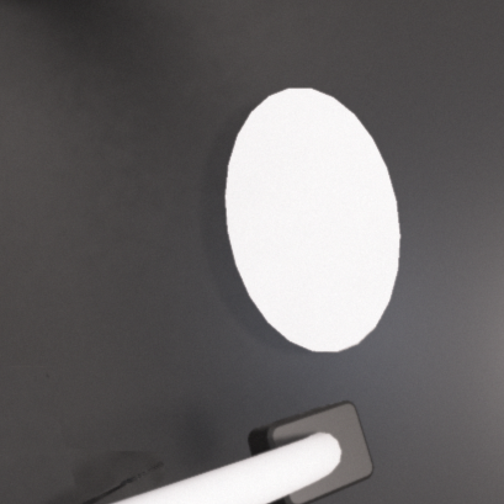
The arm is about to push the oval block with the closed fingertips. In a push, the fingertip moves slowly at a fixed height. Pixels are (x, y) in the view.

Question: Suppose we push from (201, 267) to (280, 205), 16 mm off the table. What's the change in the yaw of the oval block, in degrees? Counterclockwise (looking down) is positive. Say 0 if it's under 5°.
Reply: -11
